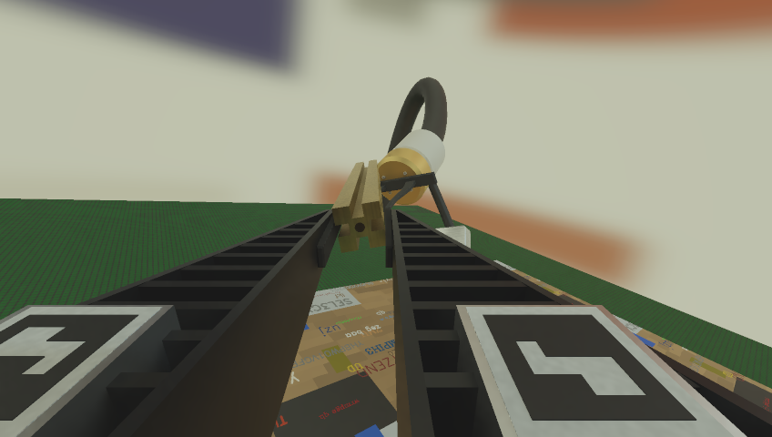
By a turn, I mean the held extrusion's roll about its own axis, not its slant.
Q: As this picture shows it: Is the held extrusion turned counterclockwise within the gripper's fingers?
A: yes
